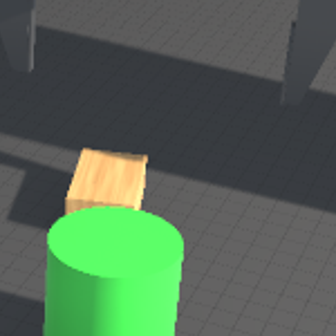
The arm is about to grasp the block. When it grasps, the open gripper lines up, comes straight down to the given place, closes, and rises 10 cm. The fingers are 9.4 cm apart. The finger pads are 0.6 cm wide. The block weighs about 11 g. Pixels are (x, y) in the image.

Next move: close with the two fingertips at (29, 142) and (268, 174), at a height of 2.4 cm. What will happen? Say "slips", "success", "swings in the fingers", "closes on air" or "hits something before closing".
closes on air
